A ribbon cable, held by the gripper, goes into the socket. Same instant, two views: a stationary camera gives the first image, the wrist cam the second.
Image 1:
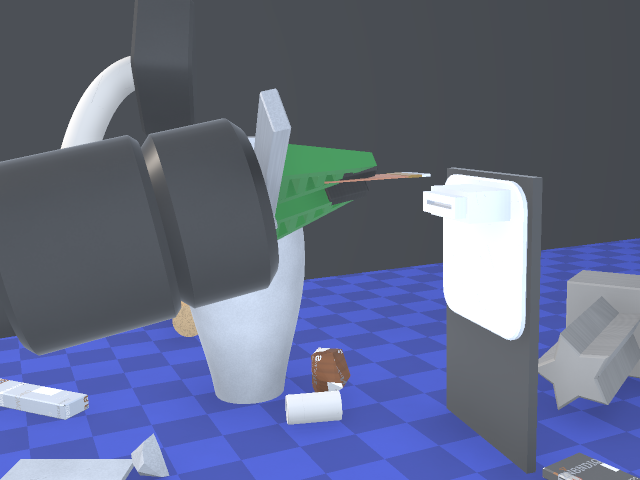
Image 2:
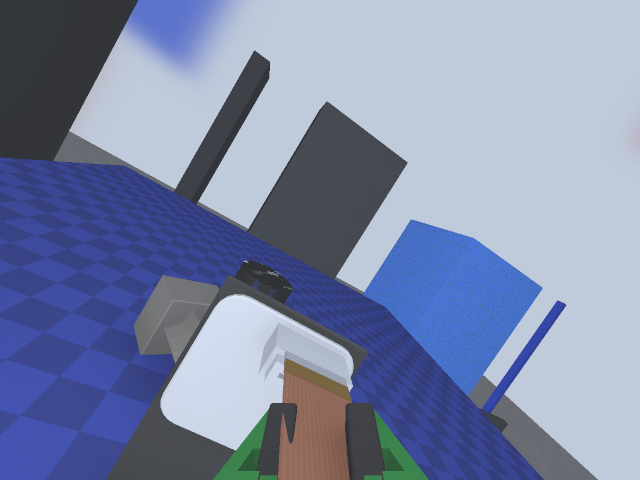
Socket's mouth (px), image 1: (438, 204)
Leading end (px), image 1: (418, 174)
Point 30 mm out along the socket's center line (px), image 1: (371, 208)
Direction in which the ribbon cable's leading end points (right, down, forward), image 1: [0.95, -0.09, 0.29]
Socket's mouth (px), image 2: (307, 389)
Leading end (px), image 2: (315, 366)
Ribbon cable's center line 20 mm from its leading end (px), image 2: (321, 414)
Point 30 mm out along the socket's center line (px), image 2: (311, 471)
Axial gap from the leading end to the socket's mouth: 6.8 mm
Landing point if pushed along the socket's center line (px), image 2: (314, 354)
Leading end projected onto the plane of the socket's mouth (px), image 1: (433, 173)

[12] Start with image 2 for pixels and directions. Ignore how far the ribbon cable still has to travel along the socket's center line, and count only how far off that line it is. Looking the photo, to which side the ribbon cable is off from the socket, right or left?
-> Right

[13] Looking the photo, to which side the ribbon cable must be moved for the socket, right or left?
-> Left

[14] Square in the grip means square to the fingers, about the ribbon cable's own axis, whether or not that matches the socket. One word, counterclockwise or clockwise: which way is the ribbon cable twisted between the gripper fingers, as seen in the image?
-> clockwise

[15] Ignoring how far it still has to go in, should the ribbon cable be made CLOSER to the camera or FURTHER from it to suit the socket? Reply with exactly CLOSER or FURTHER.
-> FURTHER

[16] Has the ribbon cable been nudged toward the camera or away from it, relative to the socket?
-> Toward it

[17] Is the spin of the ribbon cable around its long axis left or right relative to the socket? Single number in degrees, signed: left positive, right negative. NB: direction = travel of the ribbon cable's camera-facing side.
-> 1

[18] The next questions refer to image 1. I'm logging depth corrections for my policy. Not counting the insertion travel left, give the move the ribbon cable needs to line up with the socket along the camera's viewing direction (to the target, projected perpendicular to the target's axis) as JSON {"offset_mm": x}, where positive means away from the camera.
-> {"offset_mm": -3.4}

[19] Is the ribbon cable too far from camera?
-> Yes
